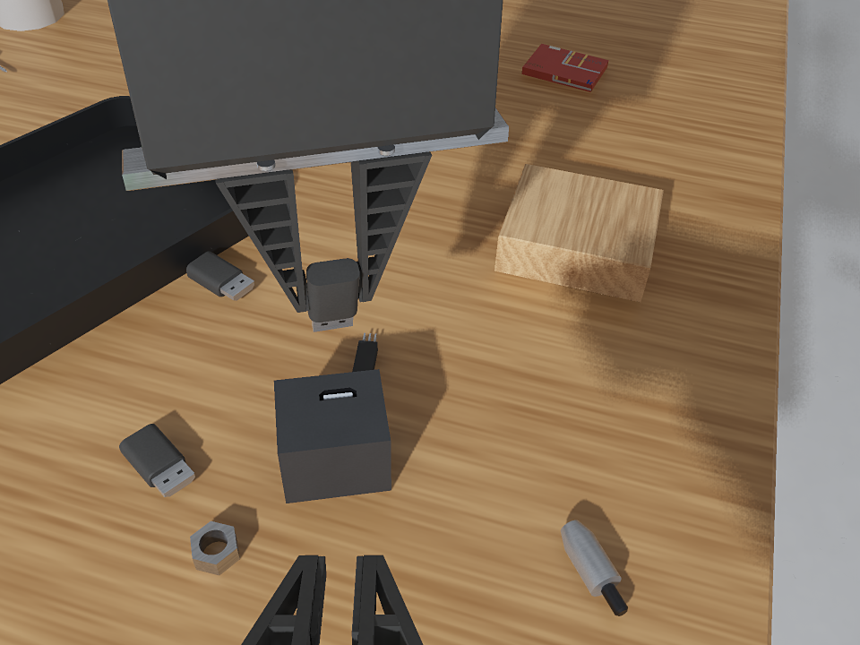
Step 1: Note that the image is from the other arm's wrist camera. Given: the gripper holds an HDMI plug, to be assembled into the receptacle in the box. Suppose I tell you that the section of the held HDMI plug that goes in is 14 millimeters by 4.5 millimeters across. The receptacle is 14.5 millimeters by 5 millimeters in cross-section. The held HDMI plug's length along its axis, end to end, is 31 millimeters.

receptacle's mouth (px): (337,393)
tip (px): (331,324)
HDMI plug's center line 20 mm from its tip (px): (332,291)
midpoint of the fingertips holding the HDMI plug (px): (333,302)
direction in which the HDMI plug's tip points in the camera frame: [-0.11, 0.54, 0.83]
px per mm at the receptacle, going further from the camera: 2.0
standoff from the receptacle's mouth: 41.3 mm
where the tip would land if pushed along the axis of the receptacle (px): (337,398)
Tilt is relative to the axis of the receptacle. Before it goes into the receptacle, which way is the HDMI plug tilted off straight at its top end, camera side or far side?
Camera side
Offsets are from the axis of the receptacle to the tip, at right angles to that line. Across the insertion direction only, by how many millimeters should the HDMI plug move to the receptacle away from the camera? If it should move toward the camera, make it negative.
+2.2 mm
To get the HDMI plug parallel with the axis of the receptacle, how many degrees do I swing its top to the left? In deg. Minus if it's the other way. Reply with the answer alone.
3
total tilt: 12°
